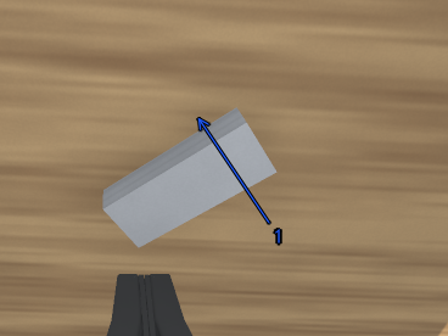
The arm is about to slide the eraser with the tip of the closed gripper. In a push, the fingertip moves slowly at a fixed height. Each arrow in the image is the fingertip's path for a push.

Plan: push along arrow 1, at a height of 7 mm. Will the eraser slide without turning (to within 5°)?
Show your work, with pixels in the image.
The push goes from (269, 222) to (199, 119).
In the image, it goes mostly up.
The center of mass is at (184, 181).
The push's line passes right of the center of mass.
Pushing up, right of the center of mass, turns it counterclockwise.
Answer: No
